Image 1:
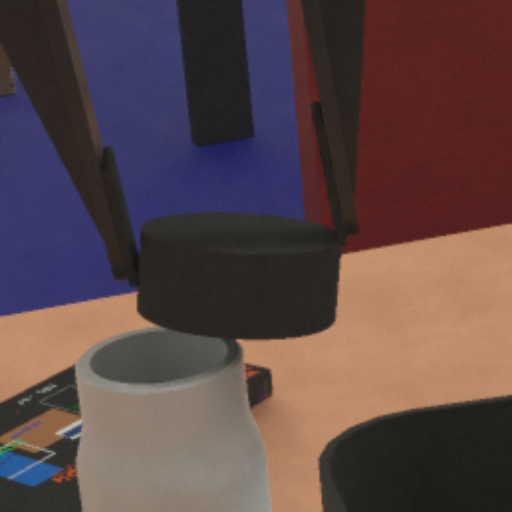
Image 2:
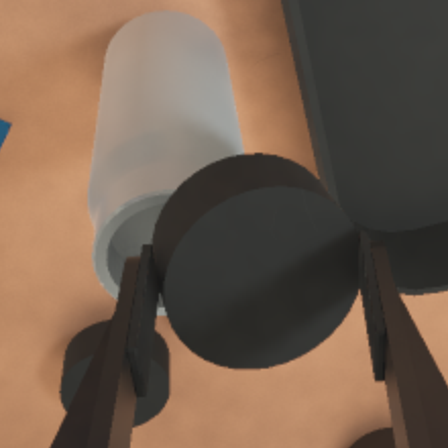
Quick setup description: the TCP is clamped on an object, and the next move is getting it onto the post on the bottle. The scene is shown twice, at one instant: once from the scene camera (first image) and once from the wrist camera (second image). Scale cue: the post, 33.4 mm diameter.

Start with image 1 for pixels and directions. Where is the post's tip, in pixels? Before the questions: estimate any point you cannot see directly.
[157, 355]
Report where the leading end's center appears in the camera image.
[235, 314]
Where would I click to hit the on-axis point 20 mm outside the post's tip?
[146, 261]
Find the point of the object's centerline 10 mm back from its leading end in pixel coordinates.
[238, 265]
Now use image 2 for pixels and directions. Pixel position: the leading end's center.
[246, 240]
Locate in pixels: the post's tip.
[172, 257]
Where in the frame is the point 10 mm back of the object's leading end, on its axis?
[258, 264]
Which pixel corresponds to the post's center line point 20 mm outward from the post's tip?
[174, 321]
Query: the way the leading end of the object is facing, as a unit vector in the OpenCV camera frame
[-0.30, -0.32, 0.90]
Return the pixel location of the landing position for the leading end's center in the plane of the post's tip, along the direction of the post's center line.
[243, 226]
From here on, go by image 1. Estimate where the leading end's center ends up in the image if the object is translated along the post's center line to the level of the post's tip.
[237, 337]
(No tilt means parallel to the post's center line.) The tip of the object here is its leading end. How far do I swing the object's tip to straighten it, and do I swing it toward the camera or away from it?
6.6°, away from the camera
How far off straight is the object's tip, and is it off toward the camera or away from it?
6.6°, toward the camera
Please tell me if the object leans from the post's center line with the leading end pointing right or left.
Left
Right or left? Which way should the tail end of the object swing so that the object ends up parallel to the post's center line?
Left
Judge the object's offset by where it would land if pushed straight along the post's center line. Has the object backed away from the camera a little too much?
Yes
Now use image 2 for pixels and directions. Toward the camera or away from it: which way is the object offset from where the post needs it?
Toward
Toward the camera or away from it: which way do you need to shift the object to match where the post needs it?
Away
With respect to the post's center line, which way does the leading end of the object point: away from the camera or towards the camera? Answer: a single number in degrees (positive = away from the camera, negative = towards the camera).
7.2
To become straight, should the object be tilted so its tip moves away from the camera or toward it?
It should be tilted so its tip moves toward the camera.
